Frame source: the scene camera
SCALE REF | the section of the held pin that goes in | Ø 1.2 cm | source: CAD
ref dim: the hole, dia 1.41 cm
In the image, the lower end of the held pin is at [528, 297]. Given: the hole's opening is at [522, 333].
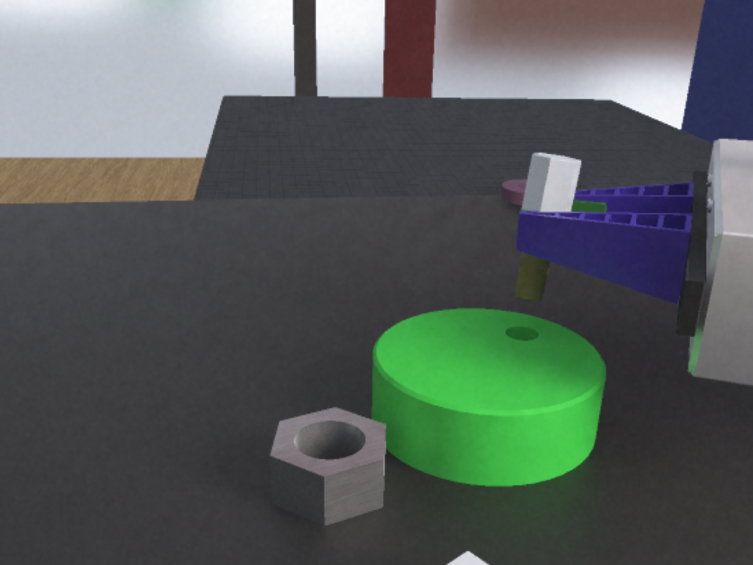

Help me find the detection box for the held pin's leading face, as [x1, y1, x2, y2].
[515, 293, 540, 301]
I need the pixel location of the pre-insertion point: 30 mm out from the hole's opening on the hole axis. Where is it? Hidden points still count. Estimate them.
[529, 266]
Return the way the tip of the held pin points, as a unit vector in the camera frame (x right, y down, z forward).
[-0.15, 0.93, 0.34]
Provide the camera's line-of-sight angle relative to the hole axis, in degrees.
66°
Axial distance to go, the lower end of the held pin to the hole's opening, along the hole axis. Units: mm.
14.9 mm
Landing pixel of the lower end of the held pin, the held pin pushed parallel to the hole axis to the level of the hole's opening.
[524, 329]
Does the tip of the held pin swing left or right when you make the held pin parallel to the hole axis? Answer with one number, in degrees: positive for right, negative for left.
5
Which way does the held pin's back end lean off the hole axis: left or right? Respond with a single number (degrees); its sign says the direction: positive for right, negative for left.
5
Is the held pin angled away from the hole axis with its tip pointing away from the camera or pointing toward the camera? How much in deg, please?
Toward, 7°
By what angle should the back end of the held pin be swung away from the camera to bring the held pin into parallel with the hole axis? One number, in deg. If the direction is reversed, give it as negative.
-7
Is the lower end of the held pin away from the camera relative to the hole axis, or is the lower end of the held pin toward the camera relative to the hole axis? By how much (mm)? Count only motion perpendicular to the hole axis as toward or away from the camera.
Away, 4.1 mm
